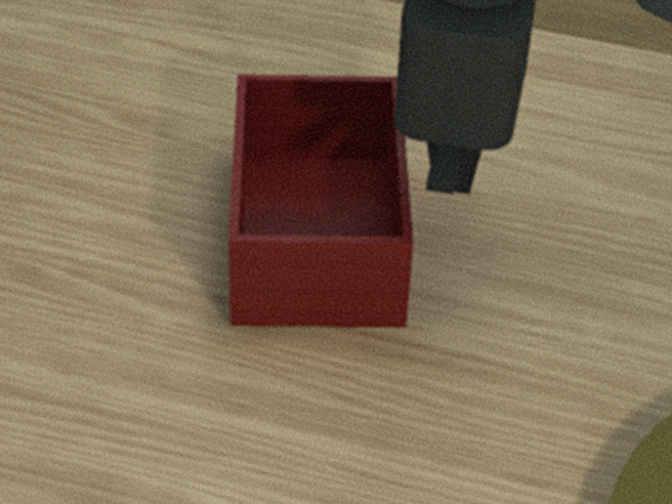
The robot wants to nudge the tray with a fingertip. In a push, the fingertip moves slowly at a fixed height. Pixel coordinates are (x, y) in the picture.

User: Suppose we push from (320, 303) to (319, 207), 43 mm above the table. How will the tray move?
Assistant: It slides along with almost no turn.
